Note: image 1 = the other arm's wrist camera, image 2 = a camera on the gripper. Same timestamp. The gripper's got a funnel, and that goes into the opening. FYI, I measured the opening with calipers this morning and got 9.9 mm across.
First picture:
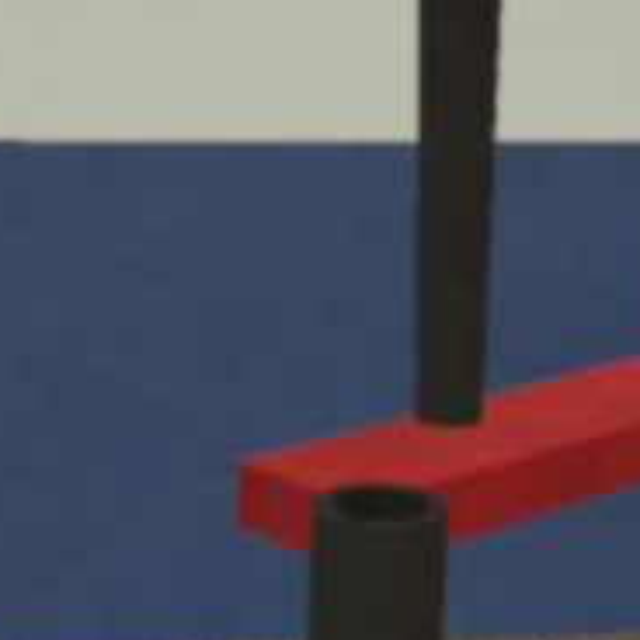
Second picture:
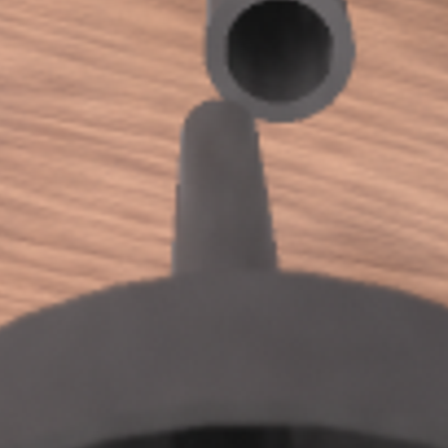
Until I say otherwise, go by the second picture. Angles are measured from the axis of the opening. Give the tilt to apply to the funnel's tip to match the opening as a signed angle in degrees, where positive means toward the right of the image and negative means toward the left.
+2°
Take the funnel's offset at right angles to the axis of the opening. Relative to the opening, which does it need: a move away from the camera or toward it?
toward
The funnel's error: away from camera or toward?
Away from the camera.
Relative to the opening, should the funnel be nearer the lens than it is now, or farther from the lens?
Nearer
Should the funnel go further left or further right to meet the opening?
right
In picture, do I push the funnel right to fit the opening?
Yes
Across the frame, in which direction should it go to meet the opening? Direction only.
right
